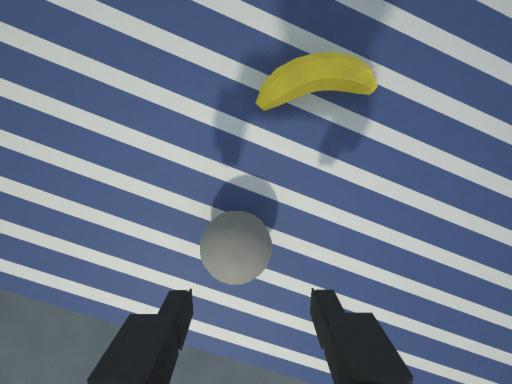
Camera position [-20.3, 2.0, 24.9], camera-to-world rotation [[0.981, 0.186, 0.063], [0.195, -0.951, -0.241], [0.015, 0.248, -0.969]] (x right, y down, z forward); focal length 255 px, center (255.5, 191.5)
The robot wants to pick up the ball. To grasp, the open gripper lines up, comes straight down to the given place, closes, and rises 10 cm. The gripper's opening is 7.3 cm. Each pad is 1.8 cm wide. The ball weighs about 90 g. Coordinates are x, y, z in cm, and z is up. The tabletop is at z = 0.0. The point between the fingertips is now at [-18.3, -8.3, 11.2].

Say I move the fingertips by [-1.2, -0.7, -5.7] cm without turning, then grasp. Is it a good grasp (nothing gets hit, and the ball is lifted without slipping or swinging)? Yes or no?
No

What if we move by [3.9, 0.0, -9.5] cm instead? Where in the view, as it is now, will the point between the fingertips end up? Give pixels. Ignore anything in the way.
[290, 243]

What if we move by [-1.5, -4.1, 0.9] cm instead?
[215, 362]
